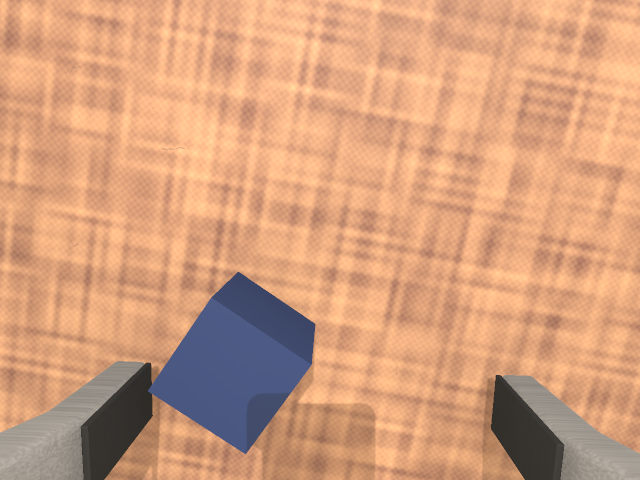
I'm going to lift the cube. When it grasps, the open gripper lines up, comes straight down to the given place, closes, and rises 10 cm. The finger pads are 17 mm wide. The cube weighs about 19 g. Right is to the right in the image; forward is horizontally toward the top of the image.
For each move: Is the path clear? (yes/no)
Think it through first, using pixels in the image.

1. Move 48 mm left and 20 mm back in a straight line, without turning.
Path of the gripper's tip: (321, 395) to (161, 457)
Height above the table: 5 mm to 5 mm
Nothing is in the way.
Answer: yes
